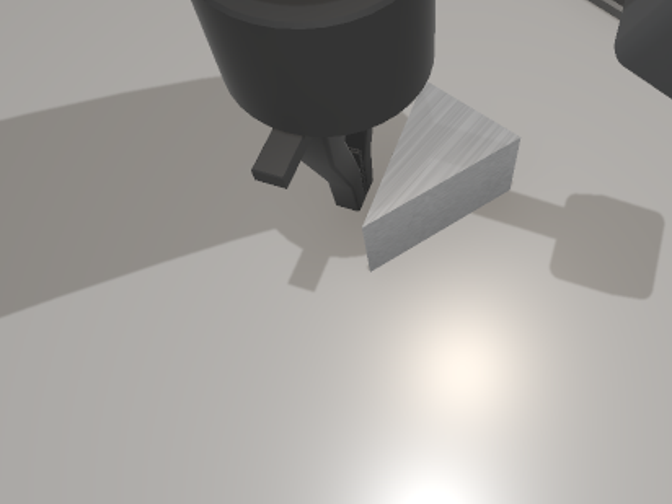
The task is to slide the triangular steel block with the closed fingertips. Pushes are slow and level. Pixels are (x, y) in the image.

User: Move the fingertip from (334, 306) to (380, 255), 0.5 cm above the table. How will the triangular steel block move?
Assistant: It slides along with almost no turn.
